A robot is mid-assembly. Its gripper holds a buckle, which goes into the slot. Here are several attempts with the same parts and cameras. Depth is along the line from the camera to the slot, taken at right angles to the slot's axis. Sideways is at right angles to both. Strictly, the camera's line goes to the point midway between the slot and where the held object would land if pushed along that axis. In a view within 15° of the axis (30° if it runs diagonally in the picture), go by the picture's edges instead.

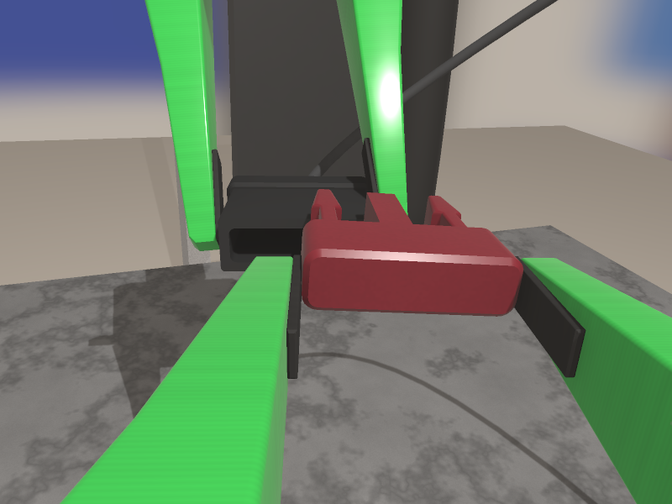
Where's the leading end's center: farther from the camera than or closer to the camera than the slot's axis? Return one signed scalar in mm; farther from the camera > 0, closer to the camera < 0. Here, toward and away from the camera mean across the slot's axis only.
-6
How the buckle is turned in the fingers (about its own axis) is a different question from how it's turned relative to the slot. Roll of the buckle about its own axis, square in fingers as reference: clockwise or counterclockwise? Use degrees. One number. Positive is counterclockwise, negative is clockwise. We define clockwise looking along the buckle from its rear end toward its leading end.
-3
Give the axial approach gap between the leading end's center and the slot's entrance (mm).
0

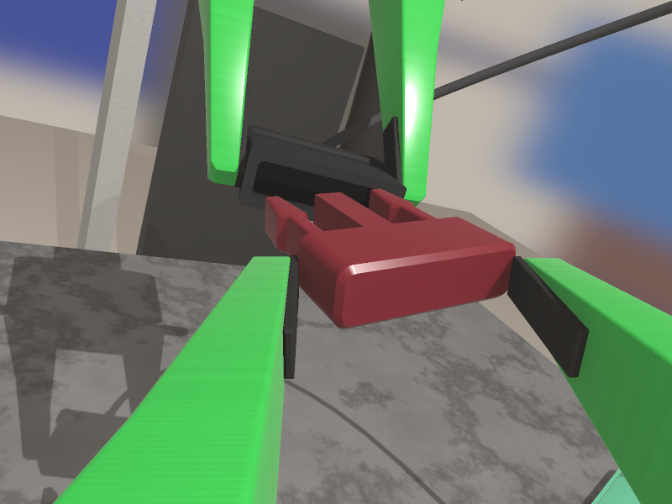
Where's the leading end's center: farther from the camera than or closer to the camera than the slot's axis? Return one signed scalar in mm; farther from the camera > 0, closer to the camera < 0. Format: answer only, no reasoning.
+2
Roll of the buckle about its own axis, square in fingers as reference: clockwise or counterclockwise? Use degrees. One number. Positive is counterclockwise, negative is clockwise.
-3
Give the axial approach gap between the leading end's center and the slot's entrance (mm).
5

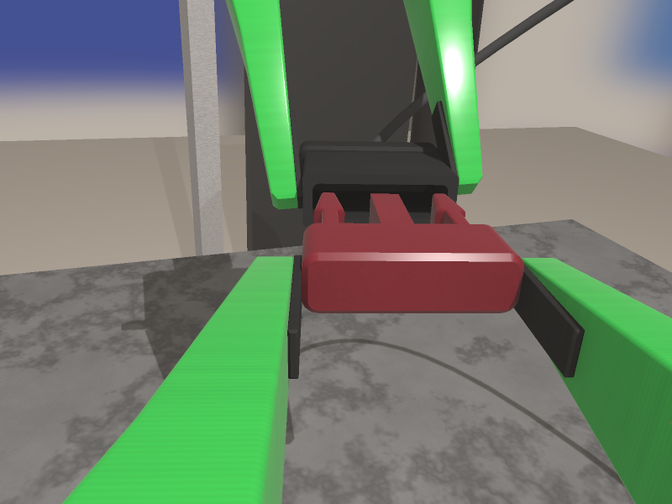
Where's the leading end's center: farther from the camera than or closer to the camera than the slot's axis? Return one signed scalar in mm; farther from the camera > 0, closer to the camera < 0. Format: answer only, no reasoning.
0
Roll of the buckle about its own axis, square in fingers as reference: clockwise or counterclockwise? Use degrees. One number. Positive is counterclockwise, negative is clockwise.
0
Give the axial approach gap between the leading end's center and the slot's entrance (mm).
6
